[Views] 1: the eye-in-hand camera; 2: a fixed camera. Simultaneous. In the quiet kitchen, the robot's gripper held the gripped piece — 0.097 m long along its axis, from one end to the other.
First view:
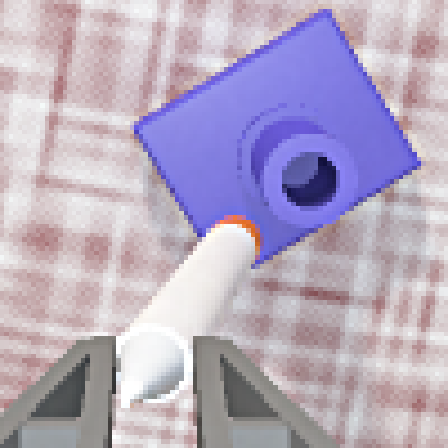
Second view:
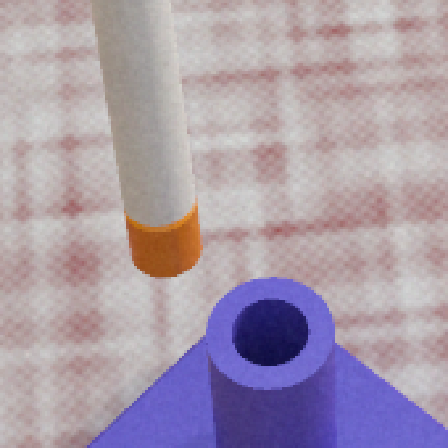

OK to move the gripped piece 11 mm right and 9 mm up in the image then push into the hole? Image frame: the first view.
No. Tilt the gripped piece's rear end 9° right, pivoting on its leading end. Then make that move, and guide it straight in.
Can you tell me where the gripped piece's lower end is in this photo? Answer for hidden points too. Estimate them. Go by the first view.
(235, 241)
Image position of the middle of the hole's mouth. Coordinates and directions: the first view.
(310, 180)
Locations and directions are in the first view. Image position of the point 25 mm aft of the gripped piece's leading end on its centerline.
(216, 269)
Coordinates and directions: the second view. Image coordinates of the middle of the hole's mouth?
(270, 332)
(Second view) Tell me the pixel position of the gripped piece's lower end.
(167, 256)
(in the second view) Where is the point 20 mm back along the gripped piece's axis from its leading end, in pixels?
(149, 134)
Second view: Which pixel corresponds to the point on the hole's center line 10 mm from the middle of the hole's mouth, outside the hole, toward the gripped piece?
(267, 285)
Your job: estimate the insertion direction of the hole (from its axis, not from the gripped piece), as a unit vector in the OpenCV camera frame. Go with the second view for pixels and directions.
[-0.06, 0.62, 0.78]
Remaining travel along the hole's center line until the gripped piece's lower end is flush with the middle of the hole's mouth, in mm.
3 mm
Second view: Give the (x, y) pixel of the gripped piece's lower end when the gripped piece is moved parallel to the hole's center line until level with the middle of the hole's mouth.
(169, 269)
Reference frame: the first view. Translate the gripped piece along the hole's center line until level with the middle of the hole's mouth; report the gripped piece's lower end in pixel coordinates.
(234, 238)
